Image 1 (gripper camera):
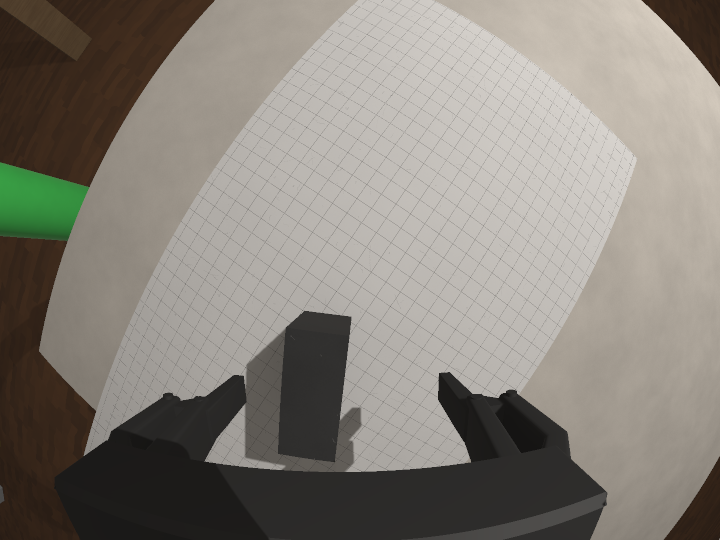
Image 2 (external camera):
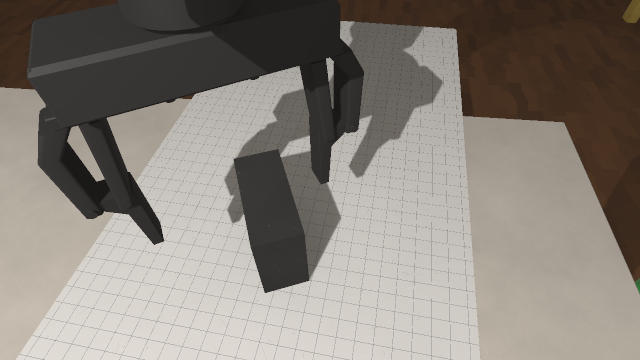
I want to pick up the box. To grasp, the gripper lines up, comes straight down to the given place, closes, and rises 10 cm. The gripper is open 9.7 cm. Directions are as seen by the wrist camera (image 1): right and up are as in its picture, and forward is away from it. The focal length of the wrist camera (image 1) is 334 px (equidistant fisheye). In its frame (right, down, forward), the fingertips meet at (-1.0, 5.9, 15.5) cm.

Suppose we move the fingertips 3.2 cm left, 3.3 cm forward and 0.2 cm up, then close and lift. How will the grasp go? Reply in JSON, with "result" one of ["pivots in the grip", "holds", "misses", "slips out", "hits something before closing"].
{"result": "holds"}

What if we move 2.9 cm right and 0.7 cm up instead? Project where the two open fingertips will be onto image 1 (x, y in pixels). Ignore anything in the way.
(300, 379) and (493, 369)

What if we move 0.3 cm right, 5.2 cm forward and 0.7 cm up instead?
(275, 352) and (425, 349)

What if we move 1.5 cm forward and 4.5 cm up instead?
(250, 299) and (434, 295)

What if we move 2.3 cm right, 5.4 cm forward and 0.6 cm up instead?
(305, 354) and (453, 349)

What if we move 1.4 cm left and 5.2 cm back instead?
(170, 428) and (432, 437)

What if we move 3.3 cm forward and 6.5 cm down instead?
(270, 462) and (420, 461)

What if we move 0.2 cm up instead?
(244, 384) and (438, 382)

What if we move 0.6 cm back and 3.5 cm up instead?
(236, 322) and (444, 318)
